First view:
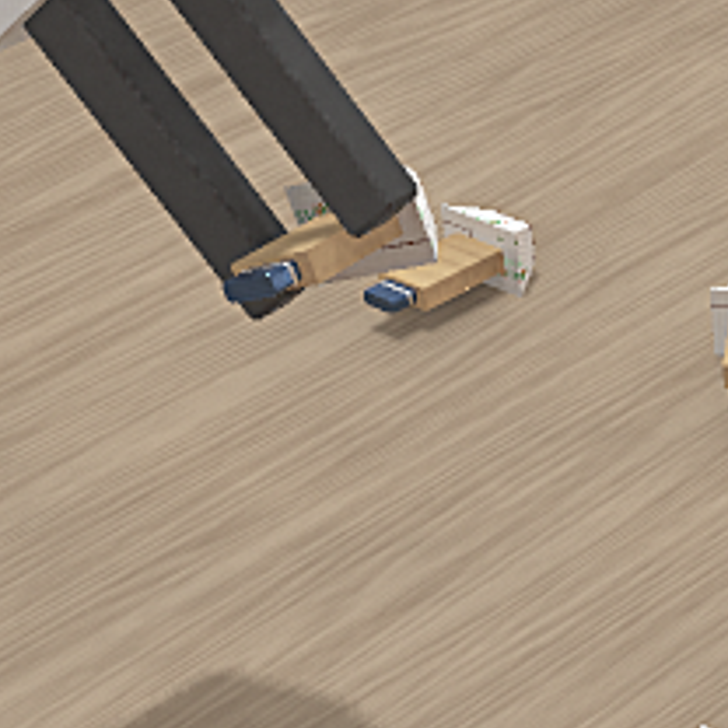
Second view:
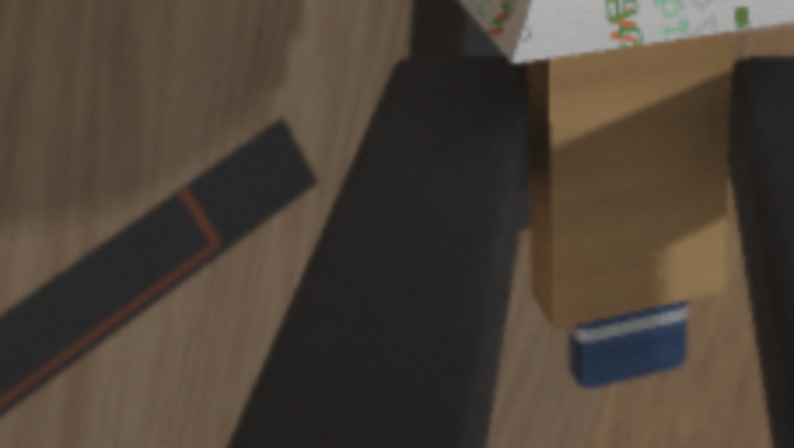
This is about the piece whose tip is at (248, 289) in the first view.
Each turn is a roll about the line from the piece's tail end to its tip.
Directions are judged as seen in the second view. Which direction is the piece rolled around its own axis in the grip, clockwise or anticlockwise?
anticlockwise
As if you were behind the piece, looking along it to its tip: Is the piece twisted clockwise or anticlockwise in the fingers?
anticlockwise
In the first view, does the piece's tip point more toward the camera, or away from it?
toward
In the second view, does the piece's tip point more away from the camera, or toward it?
away
